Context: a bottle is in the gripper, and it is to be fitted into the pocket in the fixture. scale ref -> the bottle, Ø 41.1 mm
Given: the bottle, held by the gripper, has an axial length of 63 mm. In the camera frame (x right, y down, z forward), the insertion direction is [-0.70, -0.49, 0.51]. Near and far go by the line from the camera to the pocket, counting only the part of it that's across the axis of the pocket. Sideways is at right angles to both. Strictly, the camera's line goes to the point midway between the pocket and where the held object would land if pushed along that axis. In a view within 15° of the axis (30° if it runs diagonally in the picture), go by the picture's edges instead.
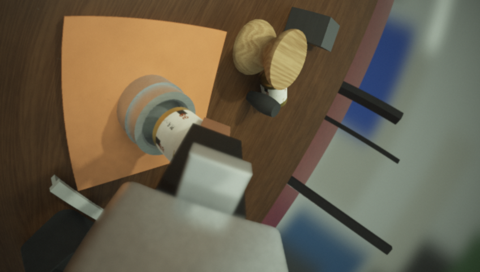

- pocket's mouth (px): (167, 125)
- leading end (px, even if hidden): (172, 128)
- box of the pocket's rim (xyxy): [144, 101, 188, 147]
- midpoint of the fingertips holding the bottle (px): (206, 149)
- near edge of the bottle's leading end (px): (160, 116)
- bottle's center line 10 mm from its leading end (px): (179, 134)
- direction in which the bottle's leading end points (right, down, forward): [-0.71, -0.49, 0.51]
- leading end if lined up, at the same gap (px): (172, 130)
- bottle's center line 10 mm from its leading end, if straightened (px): (179, 134)
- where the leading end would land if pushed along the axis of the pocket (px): (168, 123)

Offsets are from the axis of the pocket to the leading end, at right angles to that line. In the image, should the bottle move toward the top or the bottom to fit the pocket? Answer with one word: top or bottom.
bottom

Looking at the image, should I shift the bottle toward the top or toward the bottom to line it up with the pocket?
Shift it toward the bottom of the image.

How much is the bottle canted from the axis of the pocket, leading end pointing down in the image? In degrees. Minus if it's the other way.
0.2
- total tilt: 0.2 deg
